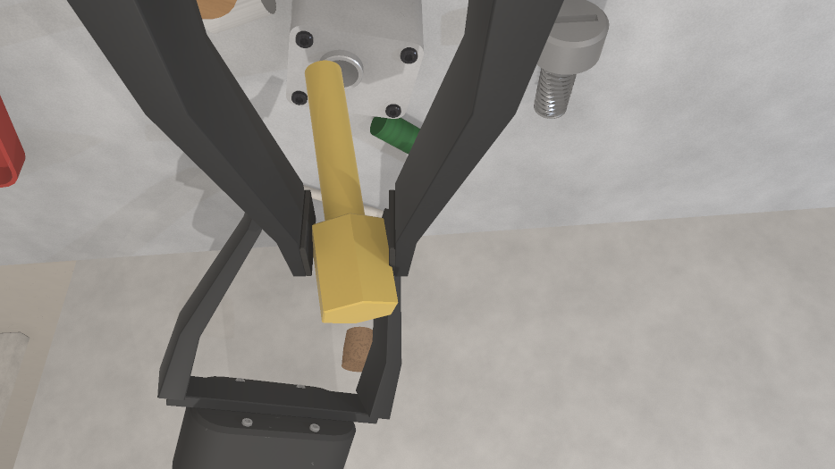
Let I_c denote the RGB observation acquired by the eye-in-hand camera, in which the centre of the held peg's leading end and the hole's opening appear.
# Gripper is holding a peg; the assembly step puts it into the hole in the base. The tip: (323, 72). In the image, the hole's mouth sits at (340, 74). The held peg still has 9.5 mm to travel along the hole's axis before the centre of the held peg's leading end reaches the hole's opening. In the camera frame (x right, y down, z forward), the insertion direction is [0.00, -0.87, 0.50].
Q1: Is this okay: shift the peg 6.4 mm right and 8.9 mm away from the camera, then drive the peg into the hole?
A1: No. Swing the peg's rear end 11° left and 10° toward the camera, pivoting on its tip. Then make that move, and guide it straight in.
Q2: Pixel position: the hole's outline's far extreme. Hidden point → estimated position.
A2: (339, 87)
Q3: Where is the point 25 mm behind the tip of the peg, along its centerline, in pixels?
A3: (332, 132)
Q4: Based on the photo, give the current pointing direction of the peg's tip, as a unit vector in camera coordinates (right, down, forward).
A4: [-0.16, -0.93, 0.32]
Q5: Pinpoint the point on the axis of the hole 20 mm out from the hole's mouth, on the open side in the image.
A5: (338, 113)
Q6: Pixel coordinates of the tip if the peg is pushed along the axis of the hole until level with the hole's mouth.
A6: (324, 54)
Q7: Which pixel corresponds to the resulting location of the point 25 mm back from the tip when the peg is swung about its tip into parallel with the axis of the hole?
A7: (318, 125)
